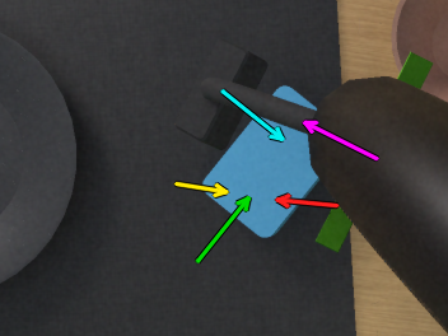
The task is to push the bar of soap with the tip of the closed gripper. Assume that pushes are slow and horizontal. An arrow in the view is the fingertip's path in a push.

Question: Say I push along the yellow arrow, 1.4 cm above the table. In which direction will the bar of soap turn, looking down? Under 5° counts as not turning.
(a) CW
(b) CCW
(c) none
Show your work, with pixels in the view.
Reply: The push goes from (176, 183) to (225, 191).
In the view, it goes mostly right.
The center of mass is at (276, 162).
The push's line passes below the center of mass.
Pushing right, below the center of mass, turns it counterclockwise.
Answer: b
